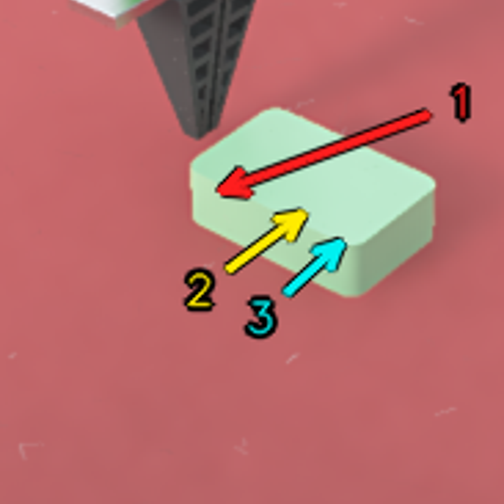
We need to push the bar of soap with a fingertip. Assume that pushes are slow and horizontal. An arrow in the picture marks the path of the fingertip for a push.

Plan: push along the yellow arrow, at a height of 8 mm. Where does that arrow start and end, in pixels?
From [229, 268] to [301, 215]

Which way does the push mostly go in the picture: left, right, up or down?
right

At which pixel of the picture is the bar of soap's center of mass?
[312, 200]

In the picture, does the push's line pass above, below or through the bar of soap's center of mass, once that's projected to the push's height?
Through it

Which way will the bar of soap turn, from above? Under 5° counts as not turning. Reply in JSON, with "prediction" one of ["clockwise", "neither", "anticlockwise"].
{"prediction": "neither"}
